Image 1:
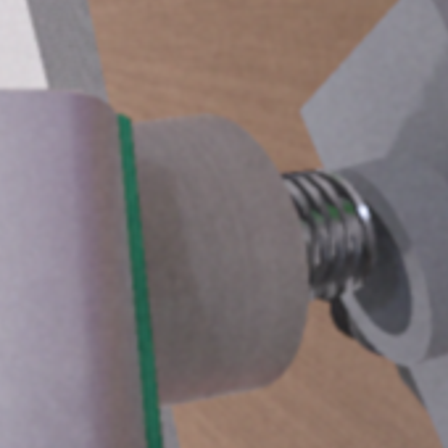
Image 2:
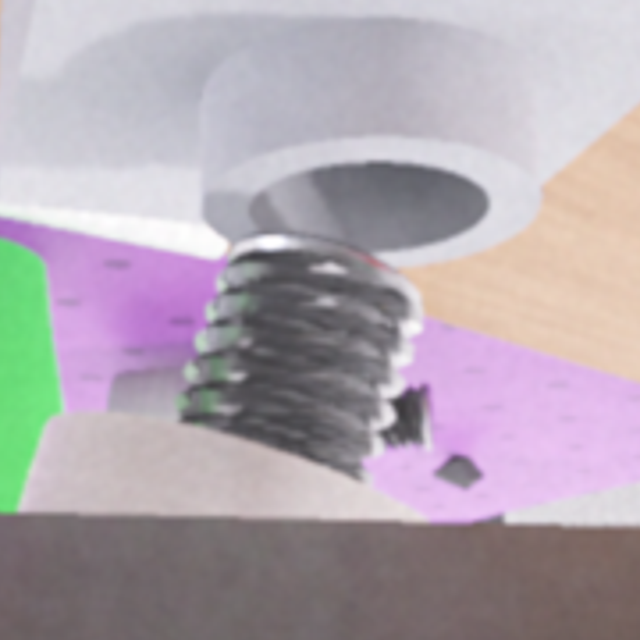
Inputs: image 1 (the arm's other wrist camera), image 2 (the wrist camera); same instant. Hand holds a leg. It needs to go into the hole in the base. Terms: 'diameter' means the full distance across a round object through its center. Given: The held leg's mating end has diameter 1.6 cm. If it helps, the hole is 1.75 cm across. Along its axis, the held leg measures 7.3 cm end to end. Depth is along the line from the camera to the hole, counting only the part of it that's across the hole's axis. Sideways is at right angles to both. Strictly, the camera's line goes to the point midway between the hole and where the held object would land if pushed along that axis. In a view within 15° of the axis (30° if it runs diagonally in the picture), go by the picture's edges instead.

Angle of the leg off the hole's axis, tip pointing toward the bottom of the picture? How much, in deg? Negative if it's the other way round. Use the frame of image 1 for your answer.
4
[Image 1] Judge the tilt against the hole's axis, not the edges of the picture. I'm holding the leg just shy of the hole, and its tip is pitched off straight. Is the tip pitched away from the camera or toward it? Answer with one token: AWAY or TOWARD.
AWAY
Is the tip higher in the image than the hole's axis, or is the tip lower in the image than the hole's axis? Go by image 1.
higher
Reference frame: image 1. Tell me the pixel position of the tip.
[333, 229]
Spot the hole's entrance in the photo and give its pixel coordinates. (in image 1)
[370, 264]
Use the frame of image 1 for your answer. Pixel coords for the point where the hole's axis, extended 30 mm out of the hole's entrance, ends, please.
[149, 325]
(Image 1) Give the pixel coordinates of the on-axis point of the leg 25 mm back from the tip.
[168, 255]
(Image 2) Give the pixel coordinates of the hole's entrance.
[368, 211]
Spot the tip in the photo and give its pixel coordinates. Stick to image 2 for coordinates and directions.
[326, 278]
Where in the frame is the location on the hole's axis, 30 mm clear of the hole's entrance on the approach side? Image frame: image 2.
[371, 623]
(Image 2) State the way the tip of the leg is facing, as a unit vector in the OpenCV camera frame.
[0.31, -0.93, 0.21]
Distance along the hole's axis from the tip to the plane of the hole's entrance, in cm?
0.36 cm
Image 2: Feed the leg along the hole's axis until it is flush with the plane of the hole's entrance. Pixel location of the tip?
[326, 233]
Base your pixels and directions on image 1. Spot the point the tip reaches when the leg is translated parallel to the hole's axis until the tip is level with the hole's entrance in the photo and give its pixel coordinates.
[358, 223]
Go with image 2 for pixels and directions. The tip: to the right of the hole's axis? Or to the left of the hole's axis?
left
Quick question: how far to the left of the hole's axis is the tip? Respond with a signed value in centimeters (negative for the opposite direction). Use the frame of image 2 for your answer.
0.31
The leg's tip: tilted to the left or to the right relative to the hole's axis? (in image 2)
right
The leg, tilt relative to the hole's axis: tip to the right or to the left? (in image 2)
right
